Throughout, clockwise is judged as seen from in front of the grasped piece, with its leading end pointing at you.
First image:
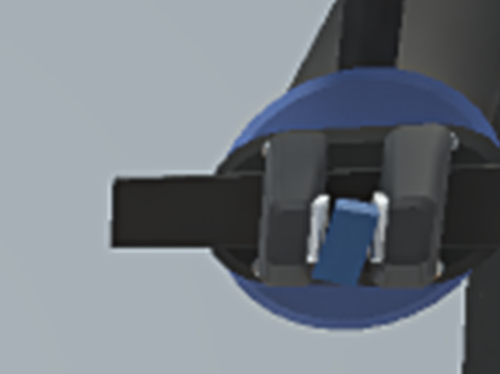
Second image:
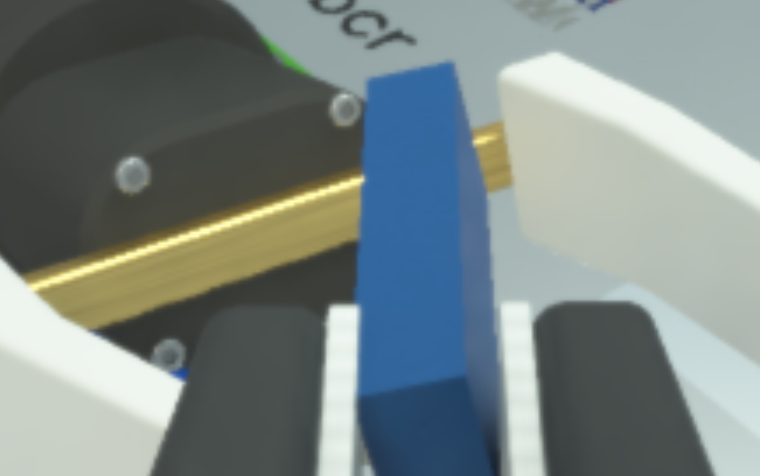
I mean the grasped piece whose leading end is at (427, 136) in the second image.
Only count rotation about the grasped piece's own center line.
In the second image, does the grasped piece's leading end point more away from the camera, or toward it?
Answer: Away
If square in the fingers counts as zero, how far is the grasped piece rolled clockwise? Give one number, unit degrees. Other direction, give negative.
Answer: 13
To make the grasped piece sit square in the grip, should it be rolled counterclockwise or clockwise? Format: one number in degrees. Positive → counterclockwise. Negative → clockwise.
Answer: 13
